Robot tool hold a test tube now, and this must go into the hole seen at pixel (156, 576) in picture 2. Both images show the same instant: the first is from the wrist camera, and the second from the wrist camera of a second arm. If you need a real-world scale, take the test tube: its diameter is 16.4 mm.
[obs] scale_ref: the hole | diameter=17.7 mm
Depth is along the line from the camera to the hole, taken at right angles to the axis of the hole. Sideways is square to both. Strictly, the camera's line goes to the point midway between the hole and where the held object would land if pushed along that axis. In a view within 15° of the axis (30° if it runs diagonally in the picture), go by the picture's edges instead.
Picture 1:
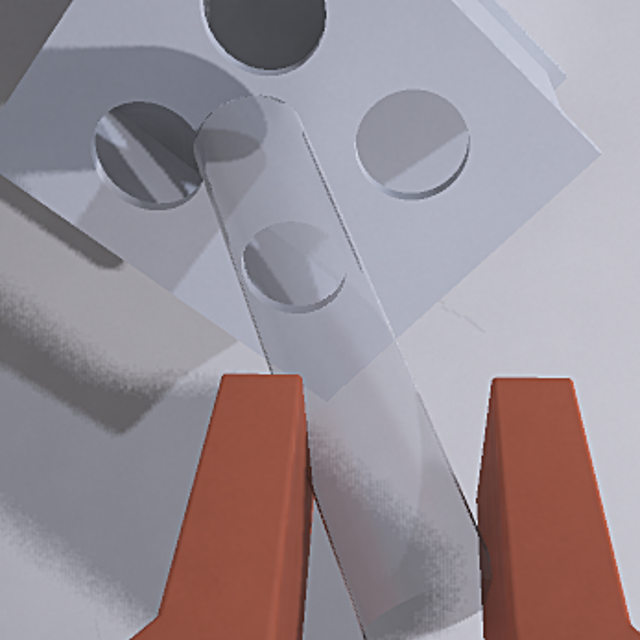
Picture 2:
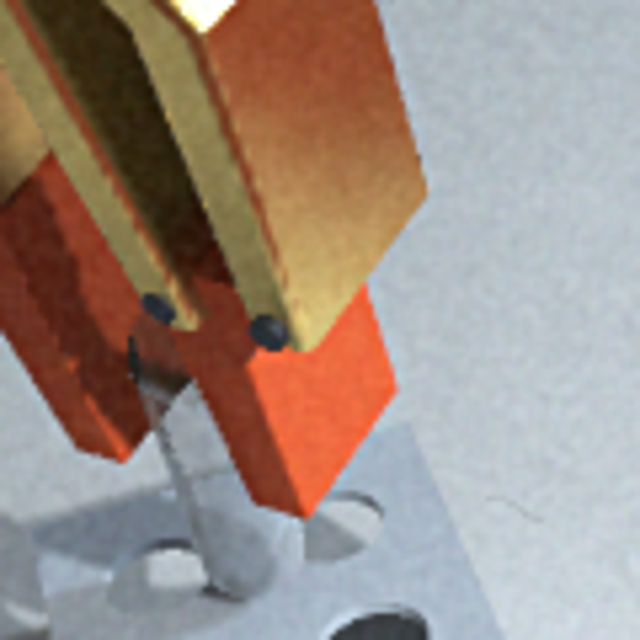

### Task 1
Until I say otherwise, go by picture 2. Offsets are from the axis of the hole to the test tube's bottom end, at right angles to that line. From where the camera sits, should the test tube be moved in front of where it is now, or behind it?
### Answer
behind

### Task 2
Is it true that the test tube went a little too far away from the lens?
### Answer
No

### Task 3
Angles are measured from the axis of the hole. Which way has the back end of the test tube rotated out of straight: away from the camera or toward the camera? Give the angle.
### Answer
Toward the camera, 28°

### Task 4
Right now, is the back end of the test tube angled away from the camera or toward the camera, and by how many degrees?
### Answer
Toward the camera, 28 degrees
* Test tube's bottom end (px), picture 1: (247, 137)
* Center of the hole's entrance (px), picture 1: (148, 158)
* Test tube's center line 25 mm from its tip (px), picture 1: (297, 264)
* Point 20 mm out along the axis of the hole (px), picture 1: (121, 217)
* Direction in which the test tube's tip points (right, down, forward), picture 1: [-0.33, -0.83, 0.45]
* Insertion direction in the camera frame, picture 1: [0.00, -0.65, 0.76]
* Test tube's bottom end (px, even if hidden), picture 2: (253, 551)
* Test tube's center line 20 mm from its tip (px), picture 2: (240, 507)
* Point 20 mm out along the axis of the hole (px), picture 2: (128, 484)
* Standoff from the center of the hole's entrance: 6 mm
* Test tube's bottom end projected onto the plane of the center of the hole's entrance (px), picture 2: (260, 581)
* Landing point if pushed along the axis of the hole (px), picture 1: (252, 120)

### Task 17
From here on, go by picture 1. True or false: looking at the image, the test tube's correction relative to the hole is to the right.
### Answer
False

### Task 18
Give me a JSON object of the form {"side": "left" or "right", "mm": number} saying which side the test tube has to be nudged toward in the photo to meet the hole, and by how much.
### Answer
{"side": "left", "mm": 12}

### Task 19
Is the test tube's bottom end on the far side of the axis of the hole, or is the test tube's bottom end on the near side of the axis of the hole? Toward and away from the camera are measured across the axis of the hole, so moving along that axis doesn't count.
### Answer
Near side
